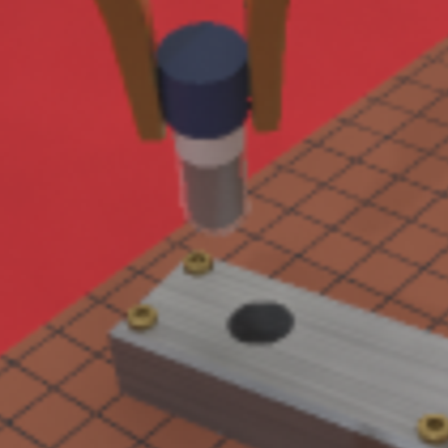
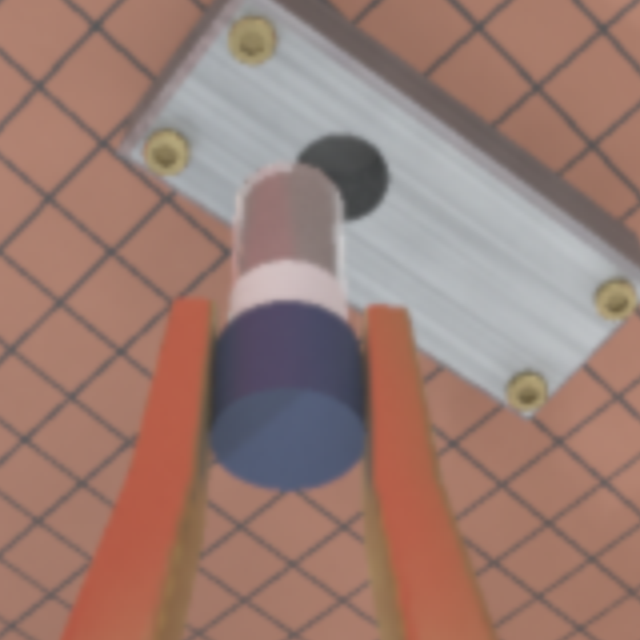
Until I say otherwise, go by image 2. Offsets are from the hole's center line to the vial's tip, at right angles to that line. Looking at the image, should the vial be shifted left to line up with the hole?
No

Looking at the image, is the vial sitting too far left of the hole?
Yes

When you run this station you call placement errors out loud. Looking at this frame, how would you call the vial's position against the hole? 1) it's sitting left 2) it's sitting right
1

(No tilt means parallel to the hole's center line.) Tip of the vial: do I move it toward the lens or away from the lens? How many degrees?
Away from the lens, 11.9°

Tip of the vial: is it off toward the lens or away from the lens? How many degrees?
Toward the lens, 11.9°

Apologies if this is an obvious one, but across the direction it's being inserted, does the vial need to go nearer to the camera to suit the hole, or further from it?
further

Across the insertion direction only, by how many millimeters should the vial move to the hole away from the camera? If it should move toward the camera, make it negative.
+8 mm
